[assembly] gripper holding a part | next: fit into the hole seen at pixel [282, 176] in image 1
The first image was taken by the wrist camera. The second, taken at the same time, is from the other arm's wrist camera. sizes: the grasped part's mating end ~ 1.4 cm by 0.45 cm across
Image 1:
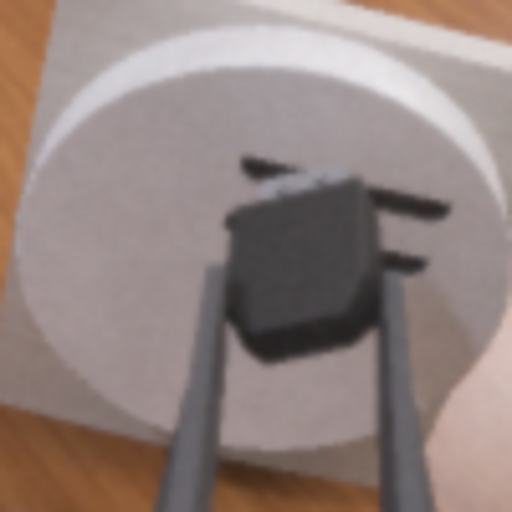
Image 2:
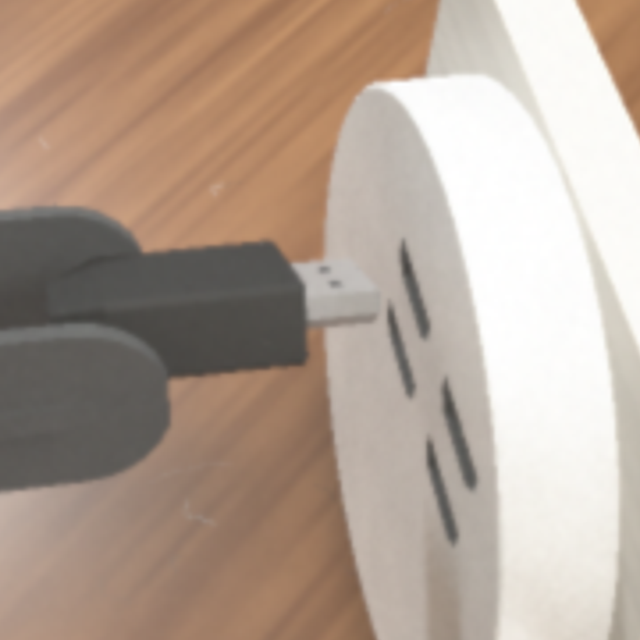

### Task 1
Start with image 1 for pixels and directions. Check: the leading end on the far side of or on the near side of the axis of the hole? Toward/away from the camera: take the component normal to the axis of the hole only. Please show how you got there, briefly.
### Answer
Image 1: leading end at [307, 181], hole at [282, 176]
Image 2: leading end at [365, 291], hole at [413, 292]
Let g be the gap along the axis, d the offset away from image 1's camera, and s the offset to the right in image 1
s ≈ 4.0 mm
In image 1 it looks 0.5 mm out along the axis: 0.56 g + 0.83 d - 0.02 s = 0.5
In image 2 it looks 5.5 mm out along the axis: 0.97 g + 0.16 d - 0.2 s = 5.5
Solving: g = 7.2 mm, d = -4.1 mm
So: Near side

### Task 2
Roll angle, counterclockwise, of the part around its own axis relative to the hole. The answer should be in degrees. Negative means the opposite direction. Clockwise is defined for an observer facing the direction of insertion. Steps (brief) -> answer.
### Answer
Across its leading end, its midline runs from [265, 192] to [350, 170]
Matched to the hole, that would run from [264, 171] to [350, 191]
So it's rolled about 34° counterclockwise
So: 34

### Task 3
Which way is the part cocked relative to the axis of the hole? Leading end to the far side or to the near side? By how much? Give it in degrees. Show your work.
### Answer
If it were straight, the part would be seen about 34° from end-on
It's seen about 34° from end-on
Its rear end leans 34 - 34 = 0°
So: 0°

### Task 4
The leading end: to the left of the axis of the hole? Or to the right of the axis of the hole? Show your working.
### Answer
Leading end at [307, 181], hole at [282, 176]
Gap along the axis ≈ 7.2 mm
Pushed straight in, it lands at [308, 156]
Its miss has a component of 24.8 px right
Scale that way ≈ 6.16 px/mm
Offset = 24.8 / 6.16 = 4.0 mm
So: Right
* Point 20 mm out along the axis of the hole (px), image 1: [277, 250]
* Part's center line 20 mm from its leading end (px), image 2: [198, 308]
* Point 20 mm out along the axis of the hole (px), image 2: [252, 309]
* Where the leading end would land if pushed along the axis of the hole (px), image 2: [425, 285]
